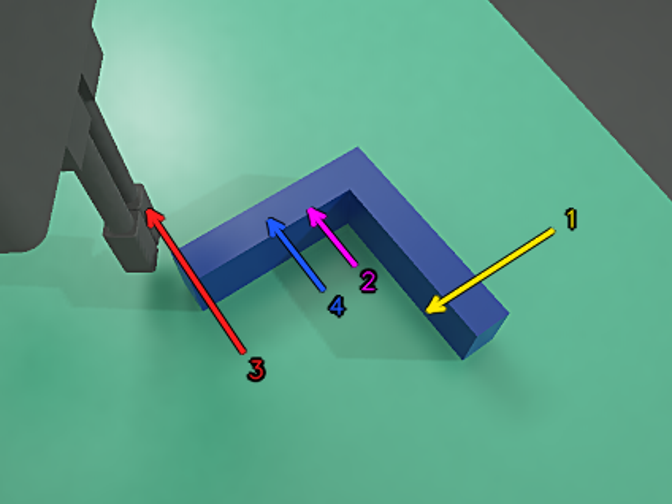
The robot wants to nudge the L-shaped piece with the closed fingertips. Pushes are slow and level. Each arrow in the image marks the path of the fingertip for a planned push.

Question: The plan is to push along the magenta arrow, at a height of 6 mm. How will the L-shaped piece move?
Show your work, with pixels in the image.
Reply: The push goes from (354, 264) to (310, 210).
In the image, it goes mostly up.
The center of mass is at (344, 244). Projected to the push's height, it's at (344, 252).
The push's line passes through the center of mass.
Pushing up, through the center of mass, slides it with almost no turn.
Answer: It slides along with almost no turn.
